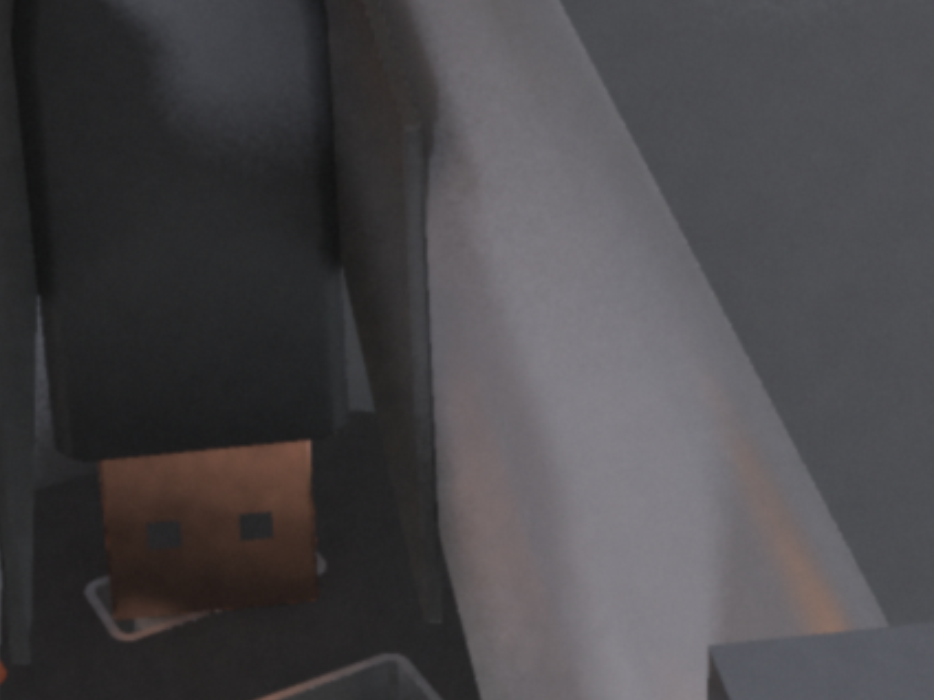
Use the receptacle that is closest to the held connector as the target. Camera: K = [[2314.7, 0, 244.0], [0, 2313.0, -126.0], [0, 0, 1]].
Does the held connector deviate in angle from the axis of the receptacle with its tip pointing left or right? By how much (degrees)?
0.0°
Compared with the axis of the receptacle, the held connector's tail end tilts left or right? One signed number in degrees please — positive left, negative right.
0.0
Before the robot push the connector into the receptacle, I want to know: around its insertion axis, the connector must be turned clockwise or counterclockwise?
Counterclockwise
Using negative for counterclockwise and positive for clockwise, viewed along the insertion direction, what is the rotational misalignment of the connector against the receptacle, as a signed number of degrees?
+20.7°
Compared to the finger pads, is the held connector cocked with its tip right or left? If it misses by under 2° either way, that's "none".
none
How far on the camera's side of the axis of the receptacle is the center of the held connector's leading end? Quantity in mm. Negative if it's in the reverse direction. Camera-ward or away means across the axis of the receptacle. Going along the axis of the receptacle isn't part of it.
1.3
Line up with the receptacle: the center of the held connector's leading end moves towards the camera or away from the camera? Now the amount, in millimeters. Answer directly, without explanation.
1.3 mm away
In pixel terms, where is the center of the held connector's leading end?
[214, 589]
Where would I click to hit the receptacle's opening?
[205, 578]
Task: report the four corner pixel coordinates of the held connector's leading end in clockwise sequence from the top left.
[111, 575], [312, 555], [320, 603], [113, 623]
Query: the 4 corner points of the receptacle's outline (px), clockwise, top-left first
[91, 588], [282, 523], [320, 569], [123, 637]
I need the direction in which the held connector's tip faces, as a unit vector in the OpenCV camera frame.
[0.06, 0.94, 0.34]
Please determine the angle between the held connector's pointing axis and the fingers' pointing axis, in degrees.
90.0
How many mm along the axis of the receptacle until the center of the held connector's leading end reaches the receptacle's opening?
0.2 mm
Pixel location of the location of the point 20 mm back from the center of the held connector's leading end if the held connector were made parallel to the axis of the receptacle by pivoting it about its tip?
[190, 290]
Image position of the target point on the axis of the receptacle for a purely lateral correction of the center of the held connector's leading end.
[205, 576]
